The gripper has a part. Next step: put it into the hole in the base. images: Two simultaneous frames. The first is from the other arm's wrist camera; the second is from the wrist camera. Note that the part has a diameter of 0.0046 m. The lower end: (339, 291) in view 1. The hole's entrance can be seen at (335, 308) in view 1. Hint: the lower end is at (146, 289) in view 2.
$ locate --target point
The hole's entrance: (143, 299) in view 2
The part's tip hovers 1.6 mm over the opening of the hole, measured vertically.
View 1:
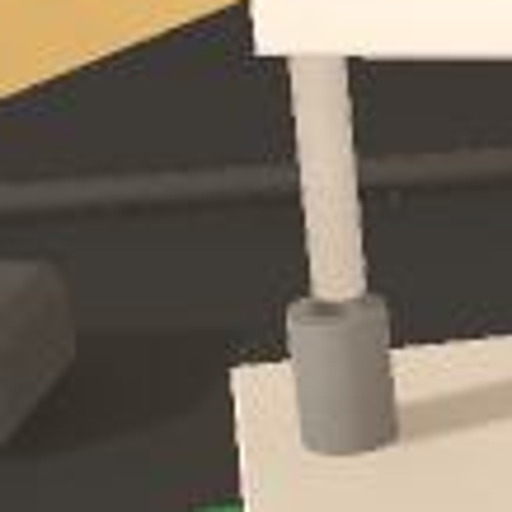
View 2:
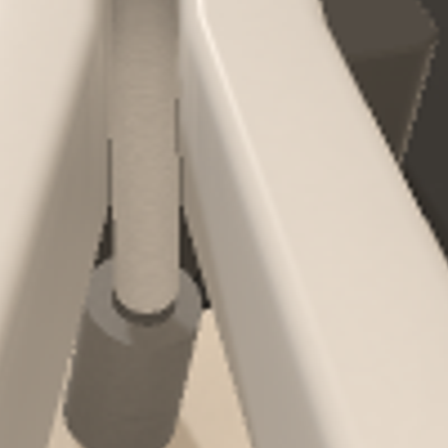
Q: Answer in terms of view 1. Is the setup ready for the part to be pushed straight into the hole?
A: Not yet. Swing the part's back end 9° farther from the camera, pivoting on its lower end. Then guide it straight in.
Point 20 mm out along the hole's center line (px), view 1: (311, 90)
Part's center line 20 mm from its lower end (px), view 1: (319, 84)
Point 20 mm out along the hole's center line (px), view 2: (185, 96)
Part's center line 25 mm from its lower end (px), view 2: (142, 32)
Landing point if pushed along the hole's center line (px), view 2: (143, 304)
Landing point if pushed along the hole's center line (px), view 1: (341, 307)

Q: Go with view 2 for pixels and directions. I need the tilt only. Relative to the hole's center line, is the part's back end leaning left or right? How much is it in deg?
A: Left, 9°

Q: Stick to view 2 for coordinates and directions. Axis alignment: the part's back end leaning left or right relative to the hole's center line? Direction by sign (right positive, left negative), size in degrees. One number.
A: -9
